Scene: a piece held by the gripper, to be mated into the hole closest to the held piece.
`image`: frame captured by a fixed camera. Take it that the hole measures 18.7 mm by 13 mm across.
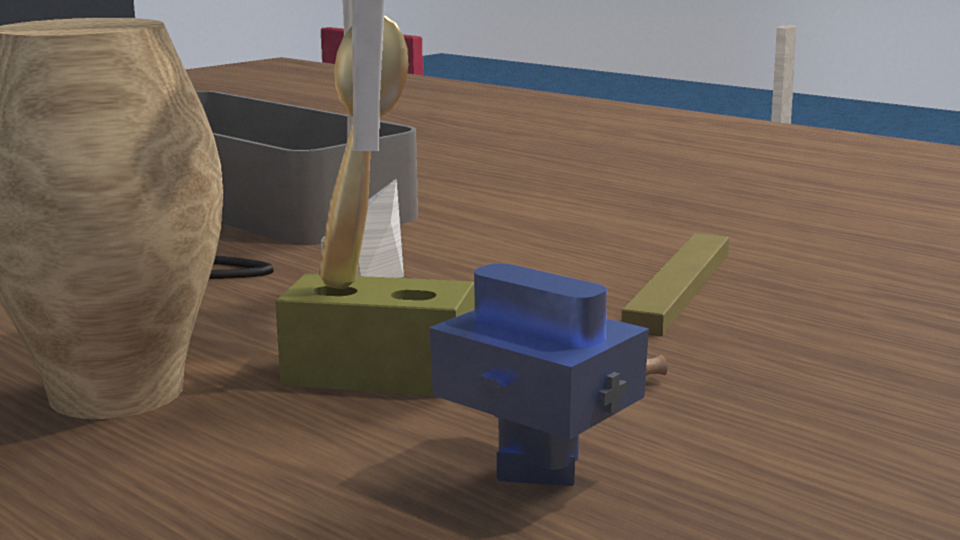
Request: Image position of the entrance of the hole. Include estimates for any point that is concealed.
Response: [334, 291]
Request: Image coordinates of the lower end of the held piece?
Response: [335, 285]
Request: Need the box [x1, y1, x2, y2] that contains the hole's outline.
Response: [312, 285, 357, 296]
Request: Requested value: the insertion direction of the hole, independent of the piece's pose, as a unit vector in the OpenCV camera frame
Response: [0.01, 0.96, 0.29]
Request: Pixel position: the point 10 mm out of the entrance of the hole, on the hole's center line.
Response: [333, 267]
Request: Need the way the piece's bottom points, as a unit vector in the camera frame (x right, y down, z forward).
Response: [-0.19, 0.93, 0.33]
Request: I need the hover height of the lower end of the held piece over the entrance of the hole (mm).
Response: 1.7 mm
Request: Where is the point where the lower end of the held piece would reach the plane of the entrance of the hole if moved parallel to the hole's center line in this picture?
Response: [336, 289]
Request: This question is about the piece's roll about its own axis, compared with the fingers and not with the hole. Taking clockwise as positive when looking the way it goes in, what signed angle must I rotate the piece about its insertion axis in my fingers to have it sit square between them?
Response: -11°
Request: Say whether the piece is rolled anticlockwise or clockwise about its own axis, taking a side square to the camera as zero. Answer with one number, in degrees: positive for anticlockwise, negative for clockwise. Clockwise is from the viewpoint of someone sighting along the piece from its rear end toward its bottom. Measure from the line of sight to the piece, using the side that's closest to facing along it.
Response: -1
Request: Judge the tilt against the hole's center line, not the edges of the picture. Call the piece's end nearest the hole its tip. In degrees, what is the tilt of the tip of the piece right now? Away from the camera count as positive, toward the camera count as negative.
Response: +4°
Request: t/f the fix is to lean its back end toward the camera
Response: false
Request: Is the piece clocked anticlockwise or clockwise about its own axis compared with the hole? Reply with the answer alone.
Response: Anticlockwise
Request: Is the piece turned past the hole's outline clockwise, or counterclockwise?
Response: counterclockwise
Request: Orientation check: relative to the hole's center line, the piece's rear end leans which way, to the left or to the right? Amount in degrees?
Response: Right, 11 deg
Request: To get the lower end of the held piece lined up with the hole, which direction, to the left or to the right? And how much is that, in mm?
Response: Left, 0.5 mm
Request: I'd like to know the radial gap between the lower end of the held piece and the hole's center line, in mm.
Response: 1.8 mm
